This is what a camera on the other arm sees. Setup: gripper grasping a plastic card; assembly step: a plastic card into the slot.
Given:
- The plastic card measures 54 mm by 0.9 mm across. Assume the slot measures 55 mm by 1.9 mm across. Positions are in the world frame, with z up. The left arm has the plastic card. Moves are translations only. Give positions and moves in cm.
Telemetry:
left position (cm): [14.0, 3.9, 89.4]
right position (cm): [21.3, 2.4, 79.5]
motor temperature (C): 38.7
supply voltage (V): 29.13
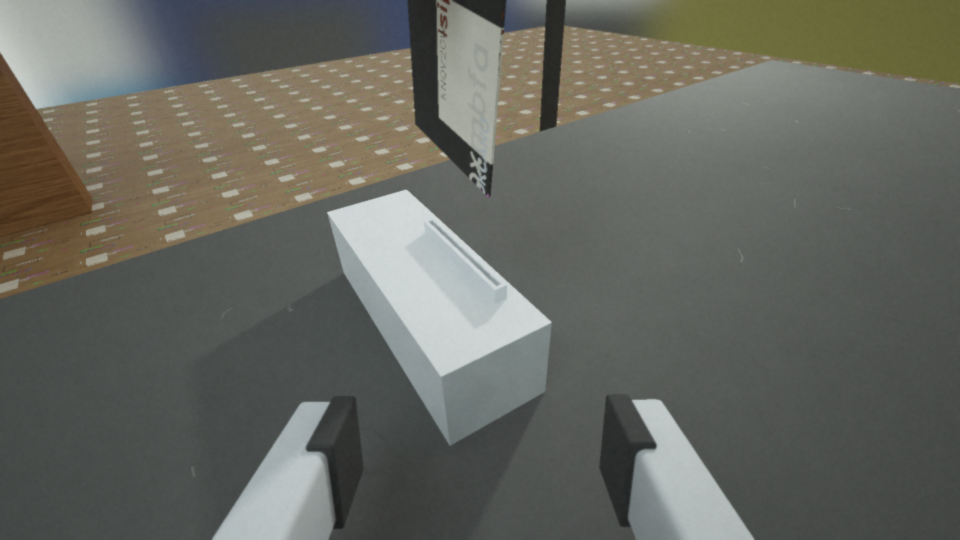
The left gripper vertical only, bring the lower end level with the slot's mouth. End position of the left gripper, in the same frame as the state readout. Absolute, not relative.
[14.0, 3.9, 85.7]
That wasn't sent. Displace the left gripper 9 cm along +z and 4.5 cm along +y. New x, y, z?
[14.0, 8.4, 98.4]
